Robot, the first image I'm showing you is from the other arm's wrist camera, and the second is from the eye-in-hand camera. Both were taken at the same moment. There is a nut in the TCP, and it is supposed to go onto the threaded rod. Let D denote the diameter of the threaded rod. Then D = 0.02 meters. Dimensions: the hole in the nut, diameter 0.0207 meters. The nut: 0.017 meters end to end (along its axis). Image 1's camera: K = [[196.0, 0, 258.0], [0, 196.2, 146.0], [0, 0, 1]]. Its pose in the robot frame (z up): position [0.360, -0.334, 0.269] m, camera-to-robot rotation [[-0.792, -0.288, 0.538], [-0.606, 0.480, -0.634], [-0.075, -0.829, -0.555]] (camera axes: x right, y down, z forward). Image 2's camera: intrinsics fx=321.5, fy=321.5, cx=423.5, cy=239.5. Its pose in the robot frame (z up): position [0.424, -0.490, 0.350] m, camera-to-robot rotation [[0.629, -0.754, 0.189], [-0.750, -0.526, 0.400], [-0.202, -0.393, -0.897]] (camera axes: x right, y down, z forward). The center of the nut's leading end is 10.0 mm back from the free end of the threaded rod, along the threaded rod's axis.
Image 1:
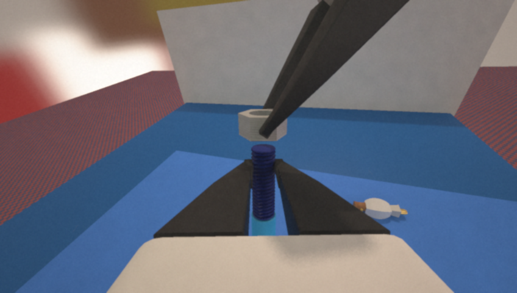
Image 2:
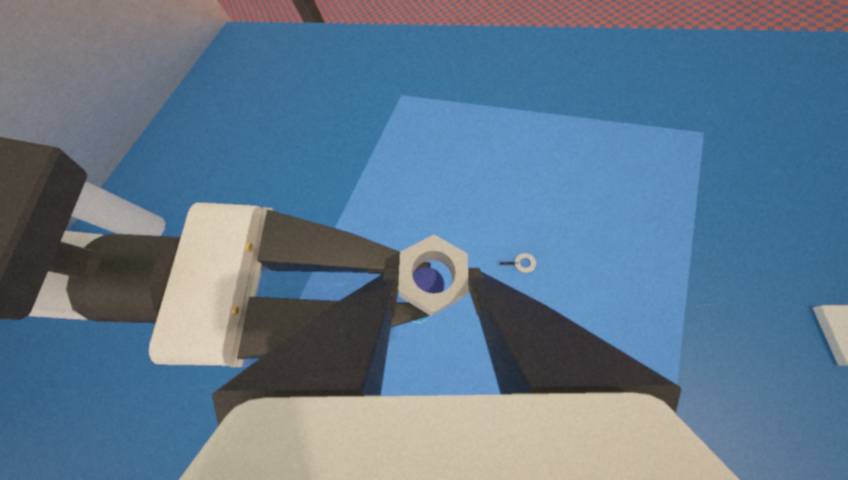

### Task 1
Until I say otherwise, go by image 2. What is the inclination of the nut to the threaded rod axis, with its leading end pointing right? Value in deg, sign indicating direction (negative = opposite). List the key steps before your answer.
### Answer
Leading end at [432, 279]
10 mm back along its center line: [433, 275]
If it were straight, that would be at [433, 275]
The difference has a component of 0.9 px left
At about 2.04 px/mm, that's 0.9 / 2.04 = 0.4 mm
Its rear end leans asin(0.4 / 10) = 2° that way, so its leading end points right
Final answer: 2
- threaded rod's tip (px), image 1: [263, 147]
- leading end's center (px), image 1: [262, 134]
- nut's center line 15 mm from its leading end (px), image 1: [262, 115]
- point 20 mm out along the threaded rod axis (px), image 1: [263, 122]
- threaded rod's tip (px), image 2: [427, 283]
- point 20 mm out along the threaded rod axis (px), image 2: [430, 275]
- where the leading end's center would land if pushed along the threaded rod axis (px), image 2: [430, 283]
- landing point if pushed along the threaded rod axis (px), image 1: [262, 146]
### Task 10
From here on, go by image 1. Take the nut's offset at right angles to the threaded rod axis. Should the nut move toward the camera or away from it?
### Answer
toward
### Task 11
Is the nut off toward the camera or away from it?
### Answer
away
